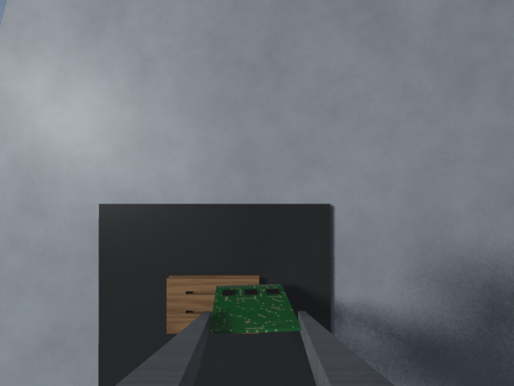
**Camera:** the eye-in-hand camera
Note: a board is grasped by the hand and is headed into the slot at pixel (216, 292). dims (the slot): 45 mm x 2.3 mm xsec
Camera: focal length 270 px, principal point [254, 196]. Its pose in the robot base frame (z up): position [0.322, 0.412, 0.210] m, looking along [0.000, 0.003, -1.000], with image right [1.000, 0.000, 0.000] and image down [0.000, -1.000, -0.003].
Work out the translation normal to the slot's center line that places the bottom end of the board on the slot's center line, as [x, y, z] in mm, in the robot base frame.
[-23.9, -8.9, 0.0]
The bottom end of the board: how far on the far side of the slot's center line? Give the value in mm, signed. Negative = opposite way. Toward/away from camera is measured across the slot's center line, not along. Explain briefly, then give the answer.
Leading end at [249, 285], slot at [216, 292]
Gap along the axis ≈ 11.6 mm
Pushed straight in, it lands at [249, 280]
Its miss has a component of 19.7 px to the near side
Scale that way ≈ 1.38 px/mm
Offset = 19.7 / 1.38 = 14.3 mm
=> -14.3
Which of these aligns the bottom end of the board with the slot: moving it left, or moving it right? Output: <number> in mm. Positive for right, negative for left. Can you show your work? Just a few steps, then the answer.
Leading end at [249, 285], slot at [216, 292]
Gap along the axis ≈ 11.6 mm
Pushed straight in, it lands at [249, 280]
Its miss has a component of 29.0 px right
Scale that way ≈ 1.38 px/mm
Offset = 29.0 / 1.38 = 21.0 mm
=> -21.0
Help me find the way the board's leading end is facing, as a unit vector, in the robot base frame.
[-0.08, 0.07, -0.99]
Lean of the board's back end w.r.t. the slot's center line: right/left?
Right
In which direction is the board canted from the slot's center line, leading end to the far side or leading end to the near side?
Near side
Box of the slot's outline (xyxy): [185, 291, 247, 294]
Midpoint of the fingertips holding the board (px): [254, 317]
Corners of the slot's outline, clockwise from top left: [185, 291], [247, 291], [247, 294], [185, 294]
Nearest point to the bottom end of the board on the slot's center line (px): [214, 298]
